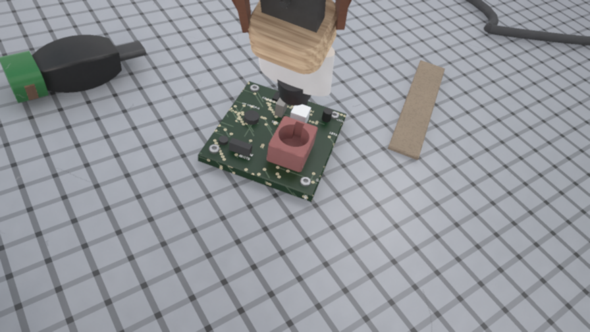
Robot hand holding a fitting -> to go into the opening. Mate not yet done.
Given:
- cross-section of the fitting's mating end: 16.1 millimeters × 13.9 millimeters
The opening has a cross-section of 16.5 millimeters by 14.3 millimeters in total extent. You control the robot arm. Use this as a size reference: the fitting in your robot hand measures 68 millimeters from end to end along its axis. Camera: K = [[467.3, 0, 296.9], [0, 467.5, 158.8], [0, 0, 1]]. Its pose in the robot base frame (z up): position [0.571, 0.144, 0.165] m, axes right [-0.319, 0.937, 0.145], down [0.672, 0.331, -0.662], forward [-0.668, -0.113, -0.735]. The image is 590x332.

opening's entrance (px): (293, 135)
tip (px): (295, 91)
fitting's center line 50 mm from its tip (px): (292, 10)
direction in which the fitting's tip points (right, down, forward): [0.01, 0.36, 0.93]
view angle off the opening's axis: 45°
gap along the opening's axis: 27.5 mm
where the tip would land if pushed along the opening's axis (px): (286, 138)

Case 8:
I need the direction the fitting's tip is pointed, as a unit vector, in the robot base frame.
[-0.38, 0.02, -0.92]

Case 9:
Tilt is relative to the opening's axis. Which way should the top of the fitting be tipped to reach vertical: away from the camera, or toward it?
away

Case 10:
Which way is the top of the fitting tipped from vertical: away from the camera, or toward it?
toward

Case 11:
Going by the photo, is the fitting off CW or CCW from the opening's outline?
It's off 4° CW.

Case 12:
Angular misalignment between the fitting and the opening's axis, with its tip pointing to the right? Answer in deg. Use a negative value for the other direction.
6

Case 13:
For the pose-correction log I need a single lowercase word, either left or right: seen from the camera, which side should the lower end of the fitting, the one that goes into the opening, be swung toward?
left

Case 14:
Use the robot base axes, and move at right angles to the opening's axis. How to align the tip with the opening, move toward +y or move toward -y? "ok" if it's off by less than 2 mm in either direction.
+y

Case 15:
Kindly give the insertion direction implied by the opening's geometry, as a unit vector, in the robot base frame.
[0.00, 0.00, -1.00]

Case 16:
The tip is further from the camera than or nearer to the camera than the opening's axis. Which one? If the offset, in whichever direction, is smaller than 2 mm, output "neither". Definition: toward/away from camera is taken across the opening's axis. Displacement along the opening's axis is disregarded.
nearer

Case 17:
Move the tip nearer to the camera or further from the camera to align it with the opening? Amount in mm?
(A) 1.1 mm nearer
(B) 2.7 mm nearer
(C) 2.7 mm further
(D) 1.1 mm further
C
